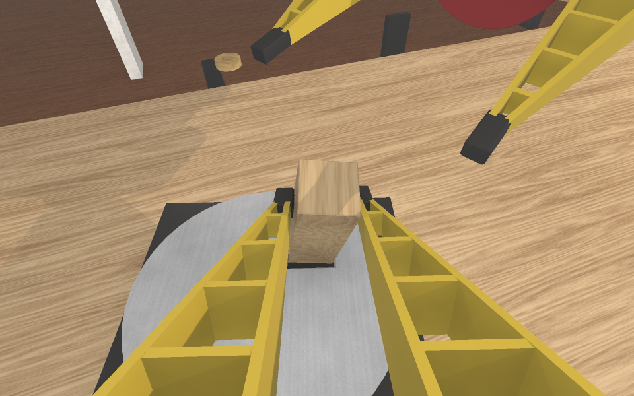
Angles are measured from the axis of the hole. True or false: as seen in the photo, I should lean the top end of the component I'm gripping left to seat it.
True
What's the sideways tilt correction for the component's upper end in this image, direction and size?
Left, 7°
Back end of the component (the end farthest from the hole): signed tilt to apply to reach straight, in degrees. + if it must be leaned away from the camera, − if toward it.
17°
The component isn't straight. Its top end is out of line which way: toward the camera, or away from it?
toward
